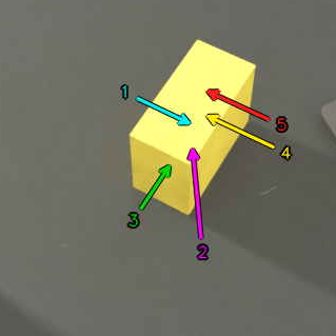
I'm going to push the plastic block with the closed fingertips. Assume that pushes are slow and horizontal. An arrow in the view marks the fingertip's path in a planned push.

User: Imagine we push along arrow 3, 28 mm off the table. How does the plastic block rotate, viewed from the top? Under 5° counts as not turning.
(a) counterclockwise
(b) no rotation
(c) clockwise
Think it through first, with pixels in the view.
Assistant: The push goes from (141, 208) to (168, 166).
In the view, it goes mostly up.
The center of mass is at (193, 127). Projected to the push's height, it's at (192, 131).
The push's line passes through the center of mass.
Pushing up, through the center of mass, slides it with almost no turn.
Answer: b
